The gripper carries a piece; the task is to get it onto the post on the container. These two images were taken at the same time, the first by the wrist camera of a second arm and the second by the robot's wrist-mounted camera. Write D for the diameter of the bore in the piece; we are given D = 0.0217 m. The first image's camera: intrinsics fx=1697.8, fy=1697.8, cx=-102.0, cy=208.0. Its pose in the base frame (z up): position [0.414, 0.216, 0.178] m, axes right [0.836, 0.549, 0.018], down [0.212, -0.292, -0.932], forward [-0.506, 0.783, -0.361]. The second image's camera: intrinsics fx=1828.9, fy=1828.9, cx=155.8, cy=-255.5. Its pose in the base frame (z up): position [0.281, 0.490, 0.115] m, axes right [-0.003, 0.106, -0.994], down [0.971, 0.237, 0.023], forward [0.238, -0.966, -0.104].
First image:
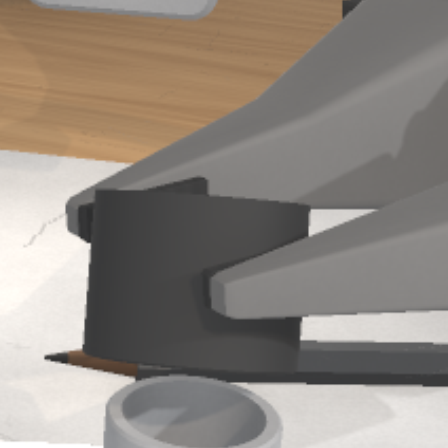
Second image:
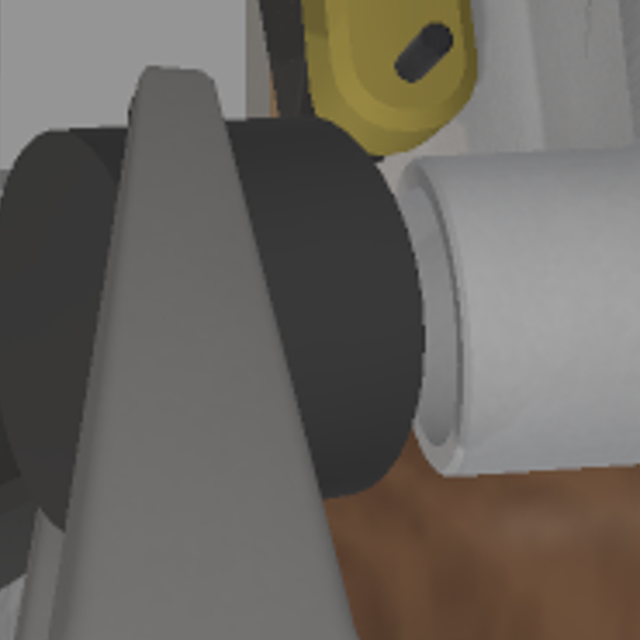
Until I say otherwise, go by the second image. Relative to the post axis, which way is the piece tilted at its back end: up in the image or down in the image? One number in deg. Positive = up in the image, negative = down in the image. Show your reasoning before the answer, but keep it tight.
Leading end at (319, 300)
10 mm back along its center line: (189, 314)
If it were straight, that would be at (171, 308)
The difference has a component of 7.8 px down in the image
At about 15.98 px/mm, that's 7.8 / 15.98 = 0.5 mm
Its back end leans asin(0.5 / 10) = 3° that way, so its leading end points up in the image
Final answer: -3
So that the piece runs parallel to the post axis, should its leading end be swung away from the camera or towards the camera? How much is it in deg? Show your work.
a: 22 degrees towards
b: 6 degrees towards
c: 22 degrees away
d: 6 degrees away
If it were straight, the piece would be seen about 80° from end-on
It's seen about 58° from end-on
Its back end leans 80 - 58 = 22° towards the camera, so its leading end points away from the camera
Final answer: a
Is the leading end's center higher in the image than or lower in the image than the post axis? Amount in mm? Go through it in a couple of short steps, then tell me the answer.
Leading end at (319, 300), post at (423, 313)
Gap along the axis ≈ 6.9 mm
Pushed straight on, it lands at (420, 294)
Its miss has a component of 18.8 px up in the image
Scale that way ≈ 15.6 px/mm
Offset = 18.8 / 15.6 = 1.2 mm
Final answer: higher, 1.2 mm
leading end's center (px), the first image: (188, 362)
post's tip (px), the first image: (193, 413)
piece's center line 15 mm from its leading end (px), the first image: (198, 232)
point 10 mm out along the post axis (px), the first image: (200, 335)
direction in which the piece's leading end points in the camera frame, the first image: [-0.08, 1.00, -0.01]
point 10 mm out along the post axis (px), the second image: (276, 321)
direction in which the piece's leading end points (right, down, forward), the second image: [0.89, 0.04, 0.46]
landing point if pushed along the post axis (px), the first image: (184, 415)
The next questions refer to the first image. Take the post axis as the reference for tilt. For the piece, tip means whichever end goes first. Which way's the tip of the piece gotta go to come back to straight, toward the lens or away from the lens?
Away
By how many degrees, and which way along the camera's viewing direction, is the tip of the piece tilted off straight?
22° toward the camera
